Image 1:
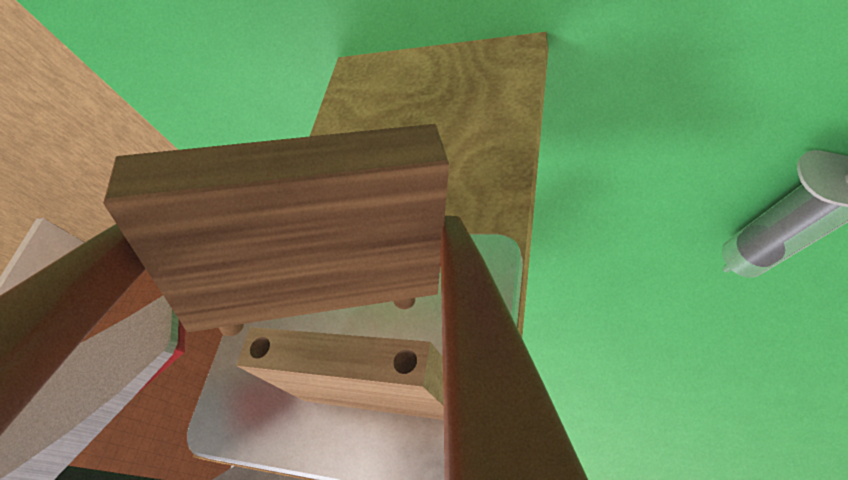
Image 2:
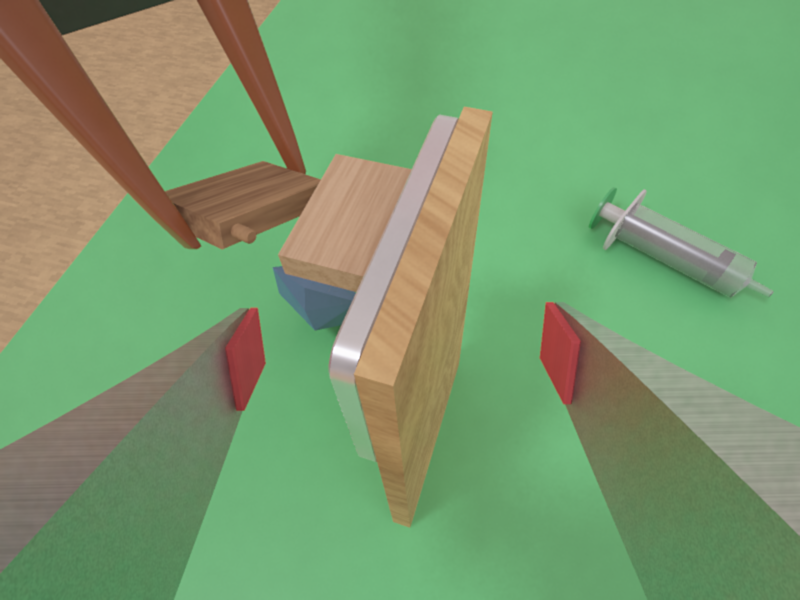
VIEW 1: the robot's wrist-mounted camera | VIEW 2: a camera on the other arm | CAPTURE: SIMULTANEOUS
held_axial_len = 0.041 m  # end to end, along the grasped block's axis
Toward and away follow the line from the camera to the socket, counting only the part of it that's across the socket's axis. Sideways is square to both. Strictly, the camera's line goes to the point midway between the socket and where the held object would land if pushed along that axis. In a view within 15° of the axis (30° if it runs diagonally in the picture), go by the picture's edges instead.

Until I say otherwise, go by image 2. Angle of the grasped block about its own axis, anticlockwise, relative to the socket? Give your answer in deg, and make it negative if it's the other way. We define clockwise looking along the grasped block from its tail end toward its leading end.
23
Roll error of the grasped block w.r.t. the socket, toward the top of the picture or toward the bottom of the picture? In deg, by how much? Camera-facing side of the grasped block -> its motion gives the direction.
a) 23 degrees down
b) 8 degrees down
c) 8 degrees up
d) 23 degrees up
d
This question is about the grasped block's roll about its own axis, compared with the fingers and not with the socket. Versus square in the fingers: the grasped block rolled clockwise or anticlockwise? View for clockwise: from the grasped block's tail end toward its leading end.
Anticlockwise
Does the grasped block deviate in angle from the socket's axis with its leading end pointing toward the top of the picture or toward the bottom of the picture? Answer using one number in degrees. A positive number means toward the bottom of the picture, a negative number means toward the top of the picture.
6
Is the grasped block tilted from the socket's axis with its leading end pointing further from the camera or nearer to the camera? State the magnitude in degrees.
Nearer, 19 degrees
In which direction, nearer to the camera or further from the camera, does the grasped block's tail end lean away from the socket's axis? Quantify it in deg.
Further, 19 degrees
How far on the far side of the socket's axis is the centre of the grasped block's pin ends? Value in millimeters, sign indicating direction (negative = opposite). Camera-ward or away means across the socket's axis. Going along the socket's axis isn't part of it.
4.6
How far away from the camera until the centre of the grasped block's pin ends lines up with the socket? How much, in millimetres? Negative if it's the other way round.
-4.6
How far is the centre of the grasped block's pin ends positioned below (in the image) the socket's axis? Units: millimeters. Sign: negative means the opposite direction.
3.6
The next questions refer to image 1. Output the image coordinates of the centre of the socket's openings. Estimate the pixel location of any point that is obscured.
[328, 354]
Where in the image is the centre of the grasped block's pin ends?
[320, 314]
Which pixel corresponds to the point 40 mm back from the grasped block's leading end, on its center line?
[284, 163]
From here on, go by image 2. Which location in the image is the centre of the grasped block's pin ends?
[294, 219]
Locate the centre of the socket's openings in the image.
[311, 211]
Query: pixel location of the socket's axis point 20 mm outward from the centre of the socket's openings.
[253, 197]
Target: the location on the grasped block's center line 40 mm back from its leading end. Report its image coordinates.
[216, 188]
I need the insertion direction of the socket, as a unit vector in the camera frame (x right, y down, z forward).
[0.95, 0.25, -0.20]
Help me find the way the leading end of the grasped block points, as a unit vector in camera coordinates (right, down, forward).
[0.80, 0.35, -0.49]
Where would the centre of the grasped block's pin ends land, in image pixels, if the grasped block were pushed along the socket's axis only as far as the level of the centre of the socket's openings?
[315, 223]
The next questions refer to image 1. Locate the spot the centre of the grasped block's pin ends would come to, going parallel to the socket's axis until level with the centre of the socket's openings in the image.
[336, 327]
